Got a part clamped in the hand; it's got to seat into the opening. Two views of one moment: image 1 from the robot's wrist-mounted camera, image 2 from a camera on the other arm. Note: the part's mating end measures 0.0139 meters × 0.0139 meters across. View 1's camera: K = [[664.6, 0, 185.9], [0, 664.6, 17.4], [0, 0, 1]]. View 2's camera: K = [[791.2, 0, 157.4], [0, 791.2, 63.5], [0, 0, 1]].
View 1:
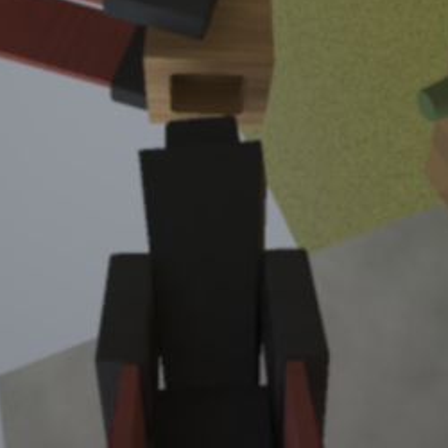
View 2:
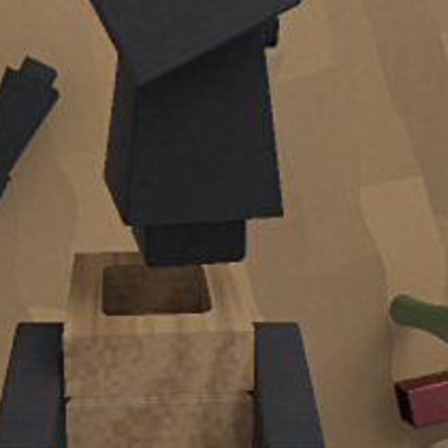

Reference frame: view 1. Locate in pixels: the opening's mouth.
[207, 95]

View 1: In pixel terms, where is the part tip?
[204, 133]

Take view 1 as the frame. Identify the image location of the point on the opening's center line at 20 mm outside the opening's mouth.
[205, 188]

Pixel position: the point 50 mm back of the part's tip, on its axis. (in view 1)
[214, 423]

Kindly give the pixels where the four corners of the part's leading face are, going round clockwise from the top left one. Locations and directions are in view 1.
[166, 120], [234, 114], [240, 145], [176, 150]

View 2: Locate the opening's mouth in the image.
[155, 287]

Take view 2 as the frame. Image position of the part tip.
[186, 246]

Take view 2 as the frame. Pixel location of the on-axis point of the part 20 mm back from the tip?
[187, 108]

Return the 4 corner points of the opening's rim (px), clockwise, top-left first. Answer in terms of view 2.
[103, 265], [202, 262], [213, 312], [100, 316]

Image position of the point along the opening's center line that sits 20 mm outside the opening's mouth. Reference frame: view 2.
[153, 154]

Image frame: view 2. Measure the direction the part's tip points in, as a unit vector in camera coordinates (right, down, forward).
[0.00, 0.99, 0.14]

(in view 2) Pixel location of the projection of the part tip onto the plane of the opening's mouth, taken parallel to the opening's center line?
[186, 287]

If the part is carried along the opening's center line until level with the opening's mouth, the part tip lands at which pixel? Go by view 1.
[205, 106]

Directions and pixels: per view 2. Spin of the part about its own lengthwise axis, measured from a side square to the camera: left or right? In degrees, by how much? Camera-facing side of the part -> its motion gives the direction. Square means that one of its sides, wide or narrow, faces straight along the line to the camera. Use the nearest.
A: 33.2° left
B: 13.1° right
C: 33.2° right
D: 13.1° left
B

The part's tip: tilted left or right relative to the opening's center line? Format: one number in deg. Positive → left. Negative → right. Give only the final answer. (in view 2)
+0.9

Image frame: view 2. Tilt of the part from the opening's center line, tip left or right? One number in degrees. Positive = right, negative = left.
-0.9

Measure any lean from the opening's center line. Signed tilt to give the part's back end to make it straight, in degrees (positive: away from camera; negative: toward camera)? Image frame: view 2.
-3.3°

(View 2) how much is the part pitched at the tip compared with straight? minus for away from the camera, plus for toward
+3.3°

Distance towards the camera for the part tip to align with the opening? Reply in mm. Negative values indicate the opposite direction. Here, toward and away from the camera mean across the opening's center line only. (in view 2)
-0.1

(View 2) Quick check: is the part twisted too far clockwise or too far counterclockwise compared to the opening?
counterclockwise

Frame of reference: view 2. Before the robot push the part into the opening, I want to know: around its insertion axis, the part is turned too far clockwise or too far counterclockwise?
Too far counterclockwise

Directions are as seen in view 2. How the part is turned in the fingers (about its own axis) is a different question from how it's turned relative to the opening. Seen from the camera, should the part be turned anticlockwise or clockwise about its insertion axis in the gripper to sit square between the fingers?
Clockwise

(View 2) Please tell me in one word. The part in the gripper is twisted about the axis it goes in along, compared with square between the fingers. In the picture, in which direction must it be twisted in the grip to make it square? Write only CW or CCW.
CW

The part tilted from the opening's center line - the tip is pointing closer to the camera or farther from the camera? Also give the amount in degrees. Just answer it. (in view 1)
Closer, 1.1°
